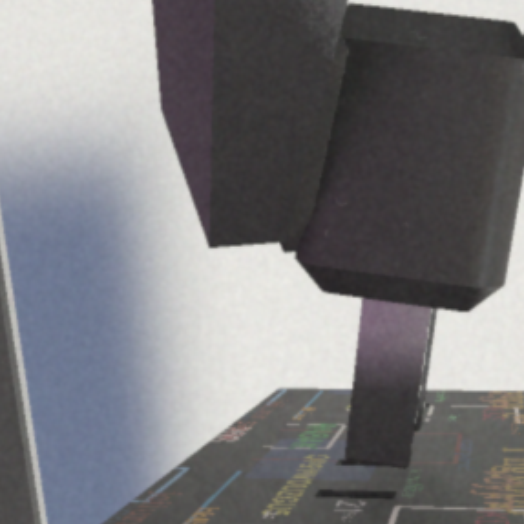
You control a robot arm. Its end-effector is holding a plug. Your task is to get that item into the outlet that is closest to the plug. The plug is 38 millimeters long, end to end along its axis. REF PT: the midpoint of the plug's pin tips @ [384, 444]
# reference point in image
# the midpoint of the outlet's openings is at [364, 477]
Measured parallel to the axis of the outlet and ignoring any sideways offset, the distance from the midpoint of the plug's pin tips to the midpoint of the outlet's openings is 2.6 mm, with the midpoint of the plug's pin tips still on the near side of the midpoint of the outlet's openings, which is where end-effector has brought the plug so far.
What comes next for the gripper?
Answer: Tilt the plug's rear end 7° to the left and 6° away from the viewer, pivoting on its leading end. Shift the plug 2.1 mm to the left and 3.9 mm toward the viewer. Then guide it straight in.
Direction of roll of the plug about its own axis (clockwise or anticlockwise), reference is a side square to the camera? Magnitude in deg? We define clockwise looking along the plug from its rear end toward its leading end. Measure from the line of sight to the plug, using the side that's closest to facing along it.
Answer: Clockwise, 5°
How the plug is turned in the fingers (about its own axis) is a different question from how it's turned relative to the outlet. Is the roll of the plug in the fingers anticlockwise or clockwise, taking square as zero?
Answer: Clockwise
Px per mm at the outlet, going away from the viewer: 2.5
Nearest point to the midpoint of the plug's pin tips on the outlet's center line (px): [364, 452]
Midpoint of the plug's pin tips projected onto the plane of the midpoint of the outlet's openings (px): [384, 468]
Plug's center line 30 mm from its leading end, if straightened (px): [384, 127]
